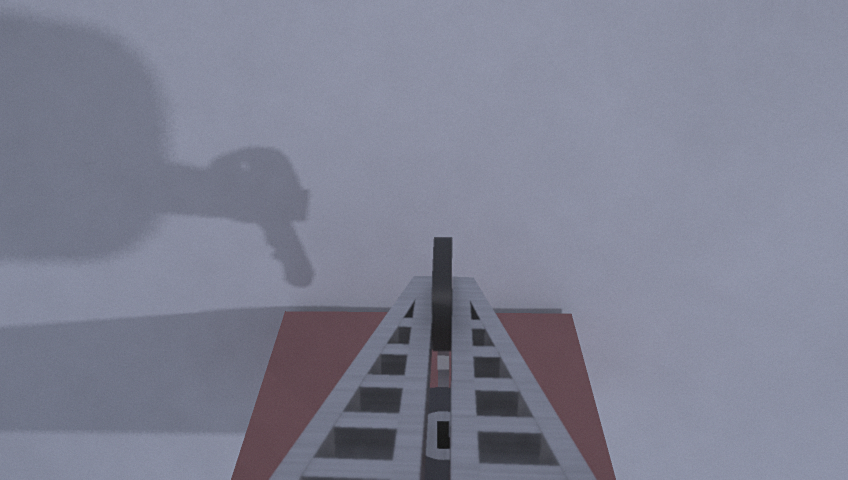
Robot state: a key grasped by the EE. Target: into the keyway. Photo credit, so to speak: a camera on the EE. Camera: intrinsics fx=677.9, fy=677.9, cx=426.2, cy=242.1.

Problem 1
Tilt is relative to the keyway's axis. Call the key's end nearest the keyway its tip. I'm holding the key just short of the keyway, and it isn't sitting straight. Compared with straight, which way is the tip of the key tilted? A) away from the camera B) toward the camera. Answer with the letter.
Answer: A
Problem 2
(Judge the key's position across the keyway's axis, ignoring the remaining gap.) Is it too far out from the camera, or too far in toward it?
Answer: Too far out from the camera, 8.3 mm.
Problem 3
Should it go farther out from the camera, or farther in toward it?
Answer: Farther in toward the camera, 8.3 mm.
